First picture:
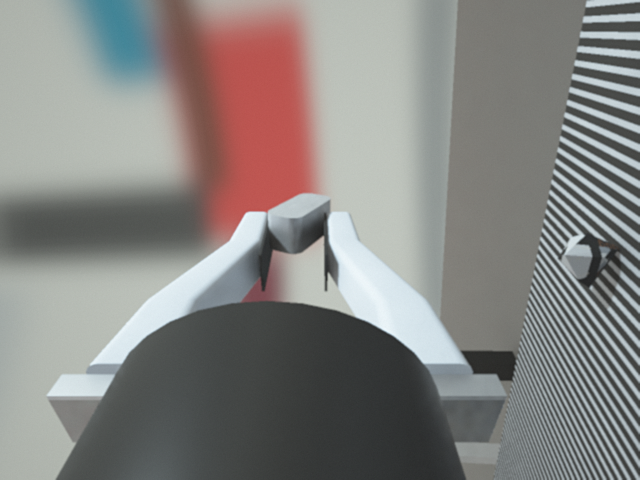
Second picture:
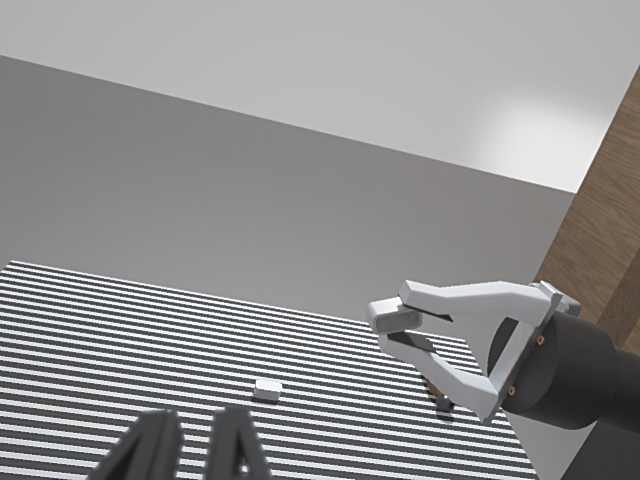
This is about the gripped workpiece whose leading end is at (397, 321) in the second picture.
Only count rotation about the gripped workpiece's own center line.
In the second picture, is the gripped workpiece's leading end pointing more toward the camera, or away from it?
toward
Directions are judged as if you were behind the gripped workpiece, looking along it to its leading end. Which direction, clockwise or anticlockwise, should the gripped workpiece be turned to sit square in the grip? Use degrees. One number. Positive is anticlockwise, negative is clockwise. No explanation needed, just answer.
27
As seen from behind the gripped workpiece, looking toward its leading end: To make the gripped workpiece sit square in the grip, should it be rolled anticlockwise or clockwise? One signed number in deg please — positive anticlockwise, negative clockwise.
27
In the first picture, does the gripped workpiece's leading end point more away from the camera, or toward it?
away
